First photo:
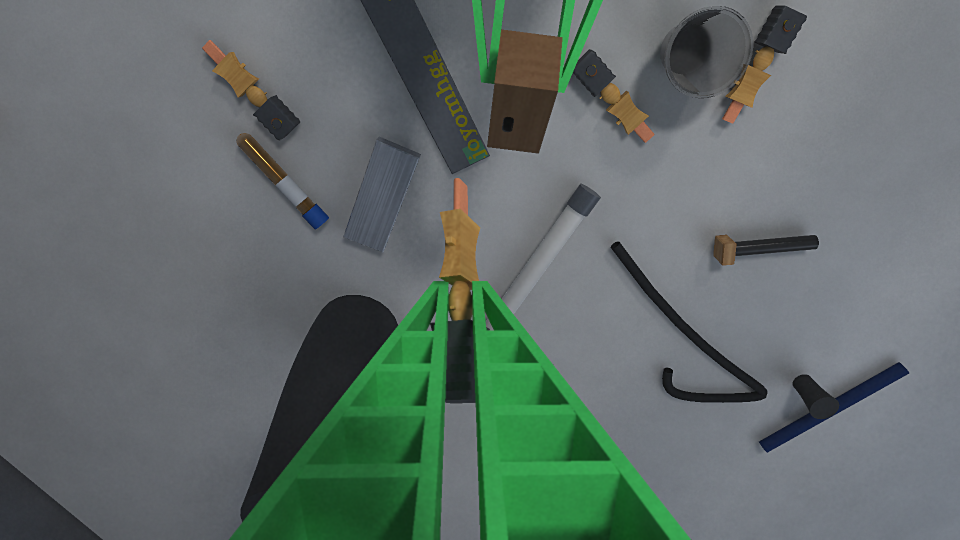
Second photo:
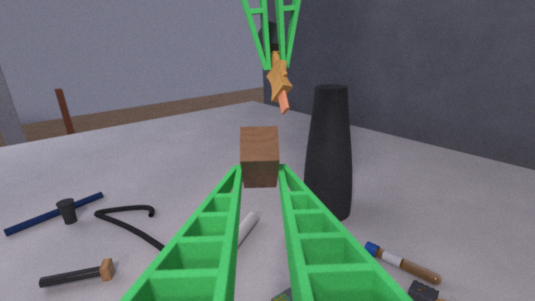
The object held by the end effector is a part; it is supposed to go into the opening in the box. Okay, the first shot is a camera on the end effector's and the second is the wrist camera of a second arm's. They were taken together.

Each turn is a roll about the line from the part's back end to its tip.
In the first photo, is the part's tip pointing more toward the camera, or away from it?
Away
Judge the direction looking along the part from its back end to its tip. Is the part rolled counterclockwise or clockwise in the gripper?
Counterclockwise
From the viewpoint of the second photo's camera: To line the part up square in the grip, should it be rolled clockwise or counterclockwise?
Counterclockwise
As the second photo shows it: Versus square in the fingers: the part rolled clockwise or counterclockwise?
Clockwise
